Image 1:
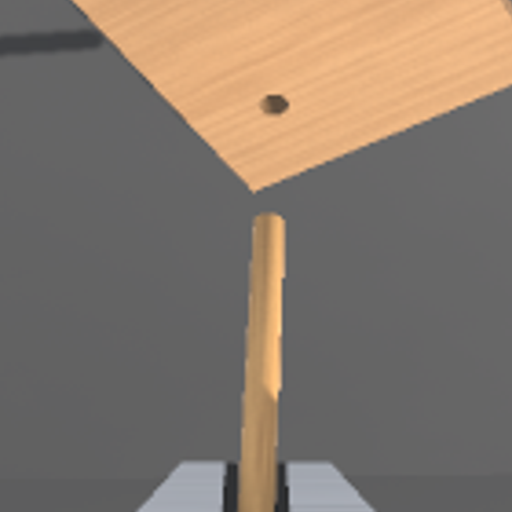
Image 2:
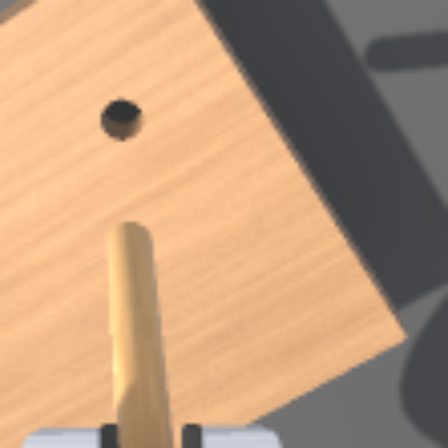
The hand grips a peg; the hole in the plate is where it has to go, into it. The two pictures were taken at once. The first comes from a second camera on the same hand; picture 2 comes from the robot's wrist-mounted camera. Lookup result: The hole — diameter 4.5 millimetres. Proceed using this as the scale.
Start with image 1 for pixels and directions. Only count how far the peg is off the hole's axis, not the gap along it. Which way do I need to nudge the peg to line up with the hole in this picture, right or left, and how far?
Right, 1 mm
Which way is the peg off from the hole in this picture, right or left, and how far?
Left, 1 mm
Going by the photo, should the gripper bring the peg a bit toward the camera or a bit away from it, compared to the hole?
A bit away from the camera, 2 mm.
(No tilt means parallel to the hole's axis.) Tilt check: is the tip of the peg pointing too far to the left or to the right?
right
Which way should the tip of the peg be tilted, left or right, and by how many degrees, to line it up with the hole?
Left, 2 degrees
